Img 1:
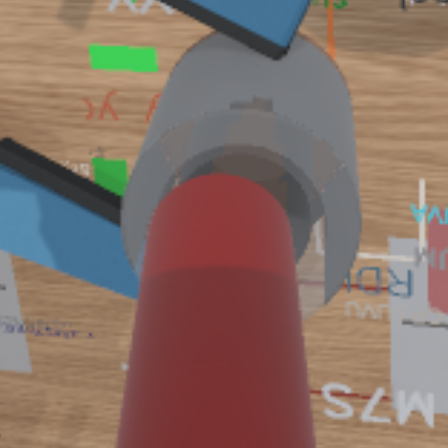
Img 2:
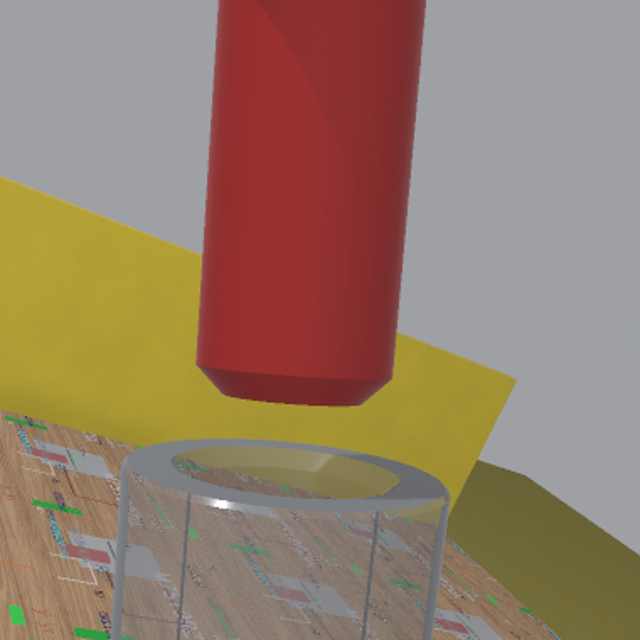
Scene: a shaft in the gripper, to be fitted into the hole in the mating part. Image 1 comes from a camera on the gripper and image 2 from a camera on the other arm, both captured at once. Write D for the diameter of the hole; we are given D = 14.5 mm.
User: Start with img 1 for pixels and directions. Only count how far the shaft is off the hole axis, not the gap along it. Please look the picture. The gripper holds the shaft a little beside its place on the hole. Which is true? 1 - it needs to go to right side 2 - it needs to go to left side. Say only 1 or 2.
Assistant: 1
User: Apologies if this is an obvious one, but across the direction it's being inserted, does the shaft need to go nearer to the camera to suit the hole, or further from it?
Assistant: further
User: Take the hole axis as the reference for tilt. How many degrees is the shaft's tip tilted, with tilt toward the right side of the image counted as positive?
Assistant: -3.1°
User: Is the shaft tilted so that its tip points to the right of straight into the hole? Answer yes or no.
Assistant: no
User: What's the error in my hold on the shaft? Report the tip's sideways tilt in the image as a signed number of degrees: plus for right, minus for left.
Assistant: -3.1°
